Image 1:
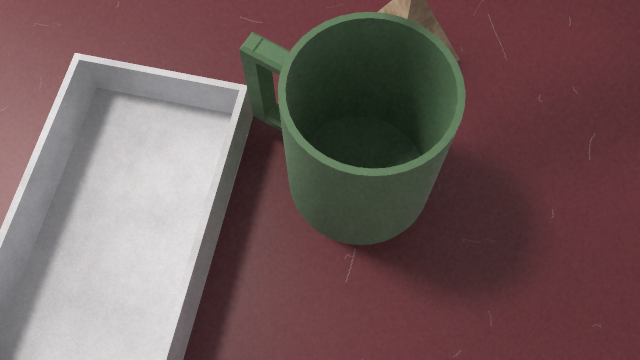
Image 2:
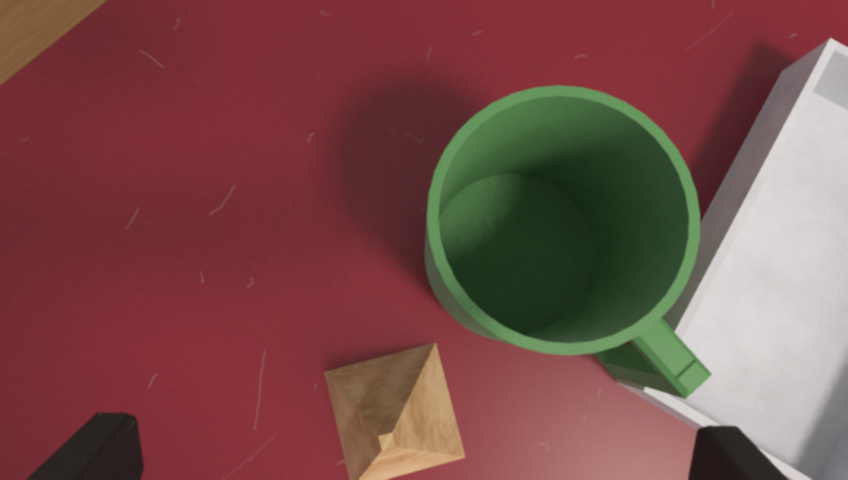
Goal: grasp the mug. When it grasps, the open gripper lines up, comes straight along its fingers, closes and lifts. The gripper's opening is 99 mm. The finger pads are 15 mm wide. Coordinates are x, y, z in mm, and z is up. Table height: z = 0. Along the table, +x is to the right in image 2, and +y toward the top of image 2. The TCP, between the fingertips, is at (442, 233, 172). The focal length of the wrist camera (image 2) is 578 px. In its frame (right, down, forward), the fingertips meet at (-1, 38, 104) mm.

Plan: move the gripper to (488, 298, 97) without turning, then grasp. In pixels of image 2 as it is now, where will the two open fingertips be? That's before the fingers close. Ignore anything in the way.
(407, 186) and (714, 193)

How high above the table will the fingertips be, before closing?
97 mm

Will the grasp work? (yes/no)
yes

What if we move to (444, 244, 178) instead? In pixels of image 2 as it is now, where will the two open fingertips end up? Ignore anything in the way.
(132, 388) and (714, 400)

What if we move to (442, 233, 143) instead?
(201, 416) and (633, 425)

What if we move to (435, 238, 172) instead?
(99, 418) and (648, 429)

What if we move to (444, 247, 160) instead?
(181, 357) and (669, 368)
